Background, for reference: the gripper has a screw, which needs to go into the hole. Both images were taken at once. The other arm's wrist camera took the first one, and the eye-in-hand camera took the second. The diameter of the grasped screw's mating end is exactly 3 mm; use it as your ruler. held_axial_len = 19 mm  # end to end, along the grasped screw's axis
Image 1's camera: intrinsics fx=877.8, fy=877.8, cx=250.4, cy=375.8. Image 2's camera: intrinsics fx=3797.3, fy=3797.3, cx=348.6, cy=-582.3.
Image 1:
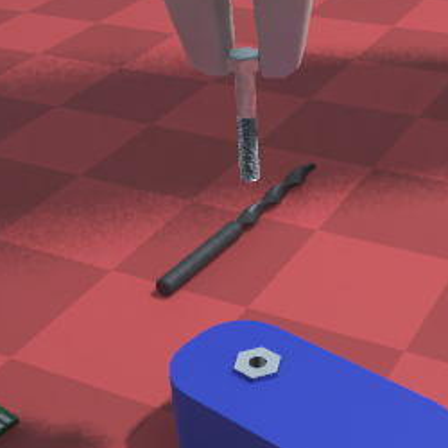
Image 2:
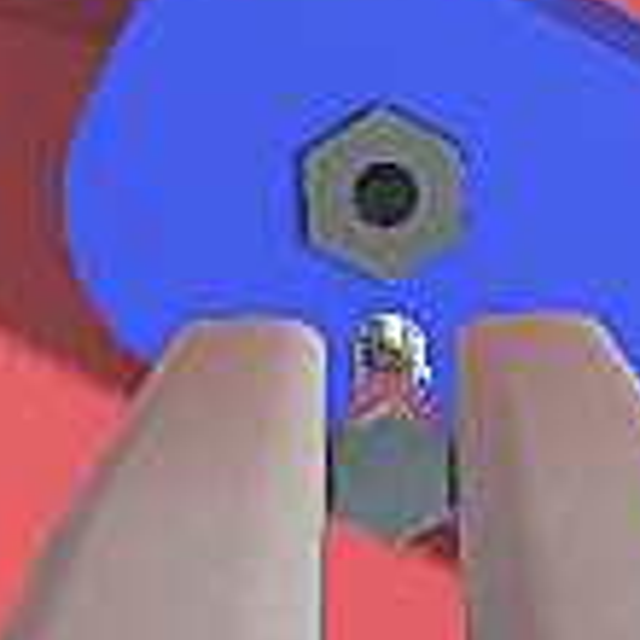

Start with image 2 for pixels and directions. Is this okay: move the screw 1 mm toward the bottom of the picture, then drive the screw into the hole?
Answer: Yes. It's already straight, so go ahead.
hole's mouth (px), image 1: [257, 362]
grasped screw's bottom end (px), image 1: [249, 177]
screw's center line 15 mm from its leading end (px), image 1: [245, 82]
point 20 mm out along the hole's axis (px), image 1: [252, 268]
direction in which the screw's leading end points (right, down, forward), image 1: [0.04, 0.77, 0.64]
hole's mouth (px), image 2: [384, 195]
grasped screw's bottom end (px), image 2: [388, 349]
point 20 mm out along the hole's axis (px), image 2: [386, 282]
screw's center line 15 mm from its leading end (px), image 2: [390, 446]
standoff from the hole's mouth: 36 mm
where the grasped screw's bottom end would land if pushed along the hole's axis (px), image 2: [384, 179]
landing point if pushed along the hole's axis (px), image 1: [258, 359]
